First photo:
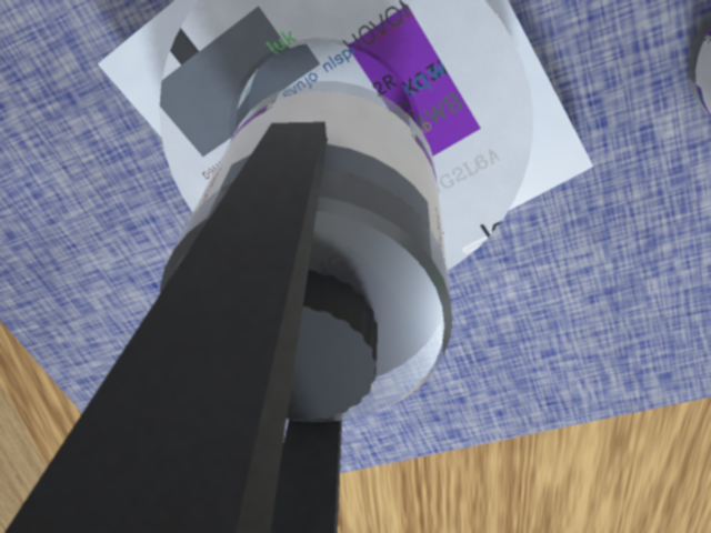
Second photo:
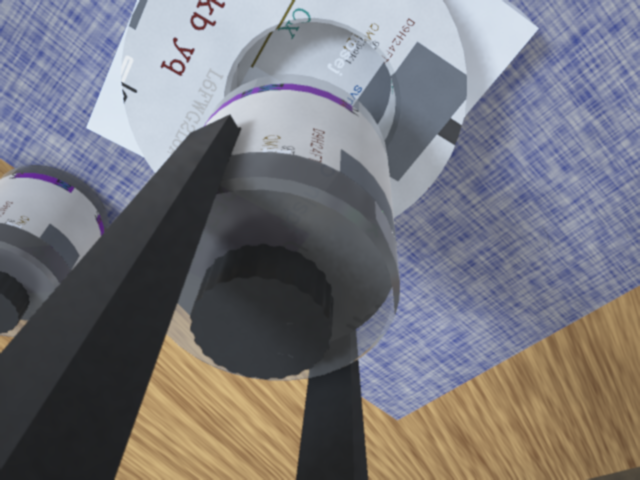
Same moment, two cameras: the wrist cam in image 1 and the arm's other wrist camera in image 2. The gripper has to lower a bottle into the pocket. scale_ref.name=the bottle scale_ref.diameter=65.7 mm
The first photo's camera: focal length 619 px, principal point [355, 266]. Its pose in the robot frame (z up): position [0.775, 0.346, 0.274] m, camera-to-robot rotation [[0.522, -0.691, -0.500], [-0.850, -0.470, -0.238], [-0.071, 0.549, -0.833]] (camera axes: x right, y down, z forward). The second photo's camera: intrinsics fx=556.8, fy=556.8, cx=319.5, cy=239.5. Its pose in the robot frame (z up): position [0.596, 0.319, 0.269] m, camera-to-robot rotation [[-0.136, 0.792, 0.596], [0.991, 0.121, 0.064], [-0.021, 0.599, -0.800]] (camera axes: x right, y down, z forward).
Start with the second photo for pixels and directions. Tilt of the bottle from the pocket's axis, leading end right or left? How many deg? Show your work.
Leading end at [293, 164]
50 mm back along its center line: [276, 248]
If it were straight, that would be at [282, 252]
The difference has a component of 6.0 px left
At about 3.6 px/mm, that's 6.0 / 3.6 = 1.7 mm
Its tail end leans asin(1.7 / 50) = 2° that way, so its leading end points right
Final answer: right, 2 degrees
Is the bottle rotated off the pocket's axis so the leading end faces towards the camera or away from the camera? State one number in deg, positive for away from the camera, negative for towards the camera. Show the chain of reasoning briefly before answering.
If it were straight, the bottle would be seen about 29° from end-on
It's seen about 28° from end-on
Its tail end leans 29 - 28 = 1° towards the camera, so its leading end points away from the camera
Final answer: 1
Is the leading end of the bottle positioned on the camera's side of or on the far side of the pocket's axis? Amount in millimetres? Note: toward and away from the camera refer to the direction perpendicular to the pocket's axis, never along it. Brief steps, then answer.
The second photo: leading end at [293, 164], pocket at [312, 109]
The first photo: leading end at [331, 181], pocket at [324, 137]
Let g be the gap along the axis, d the offset away from the second photo's camera, and s the offset to the right in the second photo
s ≈ -5.0 mm
In the second photo it looks 19.3 mm out along the axis: 0.4 g + 0.92 d + 0.02 s = 19.3
In the first photo it looks 12.4 mm out along the axis: 0.39 g - 0.9 d - 0.2 s = 12.4
Solving: g = 38.9 mm, d = 4.2 mm
Final answer: far side, 4.2 mm
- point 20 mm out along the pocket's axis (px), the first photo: [318, 159]
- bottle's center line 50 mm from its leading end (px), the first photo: [314, 275]
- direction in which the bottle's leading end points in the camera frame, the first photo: [0.05, -0.58, 0.81]
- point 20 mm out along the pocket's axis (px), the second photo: [310, 131]
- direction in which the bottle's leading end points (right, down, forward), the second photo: [0.05, -0.58, 0.81]
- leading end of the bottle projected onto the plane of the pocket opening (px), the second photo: [298, 117]
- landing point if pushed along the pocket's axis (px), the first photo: [342, 135]
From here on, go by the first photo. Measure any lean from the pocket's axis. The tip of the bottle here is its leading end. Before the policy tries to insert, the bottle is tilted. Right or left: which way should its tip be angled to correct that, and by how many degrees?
Right, 2 degrees
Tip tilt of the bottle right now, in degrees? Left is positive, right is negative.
+2°
